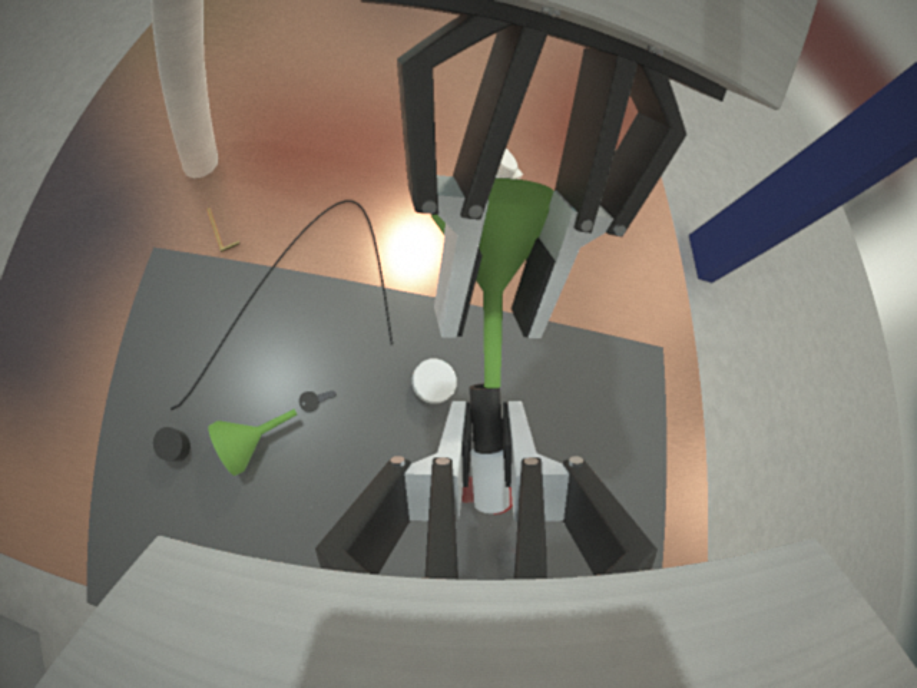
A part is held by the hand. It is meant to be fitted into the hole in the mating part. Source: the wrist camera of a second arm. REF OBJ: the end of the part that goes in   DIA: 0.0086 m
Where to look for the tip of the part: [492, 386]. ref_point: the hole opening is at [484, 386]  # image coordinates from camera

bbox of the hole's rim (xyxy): [473, 383, 495, 388]
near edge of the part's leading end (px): [492, 387]
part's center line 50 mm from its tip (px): [493, 268]
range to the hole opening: 18.8 cm
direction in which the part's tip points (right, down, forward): [0.00, 0.99, 0.11]
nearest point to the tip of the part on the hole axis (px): [484, 385]
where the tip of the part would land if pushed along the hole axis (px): [492, 387]
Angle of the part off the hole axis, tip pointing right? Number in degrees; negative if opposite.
-4
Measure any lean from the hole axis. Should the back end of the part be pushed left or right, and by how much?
Left, 4°
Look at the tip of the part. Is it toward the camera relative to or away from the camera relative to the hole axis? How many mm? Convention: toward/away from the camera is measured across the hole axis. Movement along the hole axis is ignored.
Hard to tell from this view: probably between 10.0 mm toward and 3.0 mm away. I'd look again from closer, or from another side.
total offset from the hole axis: 4.6 mm
